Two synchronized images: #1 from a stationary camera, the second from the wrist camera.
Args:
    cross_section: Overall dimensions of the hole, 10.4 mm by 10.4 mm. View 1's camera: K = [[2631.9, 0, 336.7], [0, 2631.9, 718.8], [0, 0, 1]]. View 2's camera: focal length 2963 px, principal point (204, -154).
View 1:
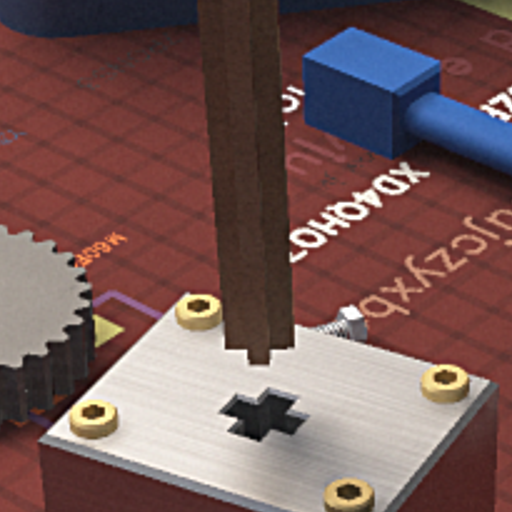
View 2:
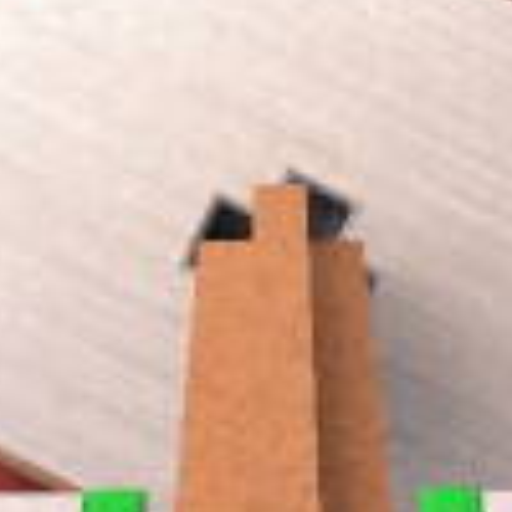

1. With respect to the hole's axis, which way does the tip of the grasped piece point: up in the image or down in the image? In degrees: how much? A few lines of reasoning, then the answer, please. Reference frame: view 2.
Tip at (280, 262)
30 mm back along its center line: (282, 442)
If it were straight, that would be at (288, 335)
The difference has a component of 109.1 px down in the image
At about 21.93 px/mm, that's 109.1 / 21.93 = 5.0 mm
Its back end leans asin(5.0 / 30) = 10° that way, so its tip points up in the image
So: Up, 10°
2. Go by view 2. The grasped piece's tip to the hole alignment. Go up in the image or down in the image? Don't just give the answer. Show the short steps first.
Tip at (280, 262), hole at (283, 272)
Gap along the axis ≈ 10.1 mm
Pushed straight in, it lands at (279, 243)
Its miss has a component of 28.8 px up in the image
Scale that way ≈ 16.93 px/mm
Offset = 28.8 / 16.93 = 1.7 mm
So: Down
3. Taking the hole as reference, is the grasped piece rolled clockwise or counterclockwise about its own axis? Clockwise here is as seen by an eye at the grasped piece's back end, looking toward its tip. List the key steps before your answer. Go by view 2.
Across its tip, its midline runs from (199, 263) to (362, 262)
Matched to the hole, that would run from (208, 227) to (353, 297)
So it's rolled about 27° counterclockwise
So: Counterclockwise
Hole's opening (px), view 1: (264, 414)
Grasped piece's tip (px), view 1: (260, 343)
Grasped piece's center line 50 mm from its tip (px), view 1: (239, 31)
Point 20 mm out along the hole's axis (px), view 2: (288, 316)
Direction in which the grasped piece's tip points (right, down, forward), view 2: [0.02, -0.14, 0.99]
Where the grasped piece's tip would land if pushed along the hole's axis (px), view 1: (262, 406)
